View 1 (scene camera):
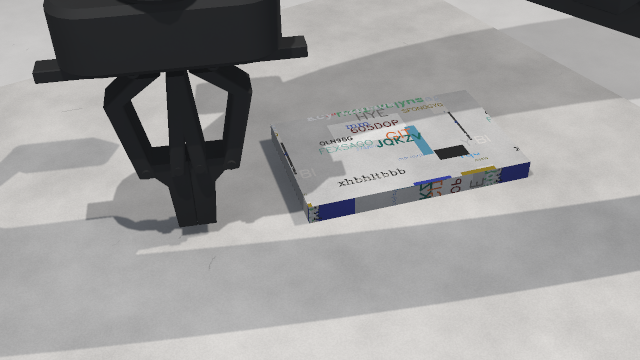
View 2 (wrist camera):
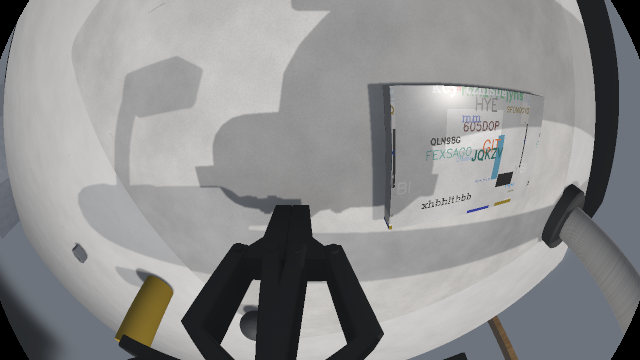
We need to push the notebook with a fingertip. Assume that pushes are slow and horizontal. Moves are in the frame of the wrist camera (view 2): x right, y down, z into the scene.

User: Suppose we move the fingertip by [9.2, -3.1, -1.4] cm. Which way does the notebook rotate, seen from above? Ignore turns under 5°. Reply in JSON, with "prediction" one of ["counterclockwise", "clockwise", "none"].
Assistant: {"prediction": "none"}
